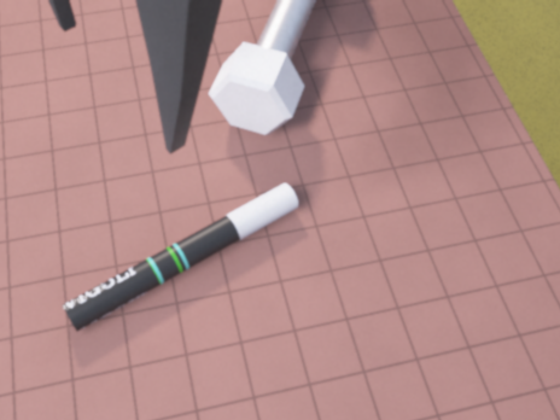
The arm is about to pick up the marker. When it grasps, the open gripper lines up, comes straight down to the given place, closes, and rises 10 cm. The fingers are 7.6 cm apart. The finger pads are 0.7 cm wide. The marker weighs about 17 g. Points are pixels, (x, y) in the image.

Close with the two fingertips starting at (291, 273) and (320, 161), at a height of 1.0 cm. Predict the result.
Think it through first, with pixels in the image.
Way in: clear.
Between the pads: nothing. They close 0.3 cm to the side of it.
Answer: The fingers miss it, and close on air.
